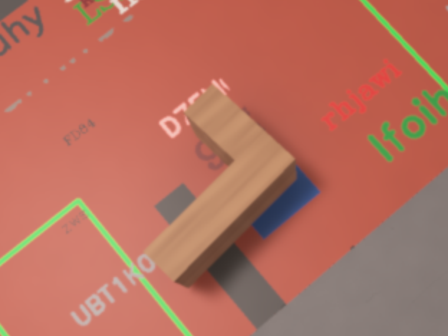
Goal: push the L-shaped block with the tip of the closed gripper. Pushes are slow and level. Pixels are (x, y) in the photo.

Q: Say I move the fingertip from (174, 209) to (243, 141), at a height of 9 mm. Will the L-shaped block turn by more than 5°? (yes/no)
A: yes
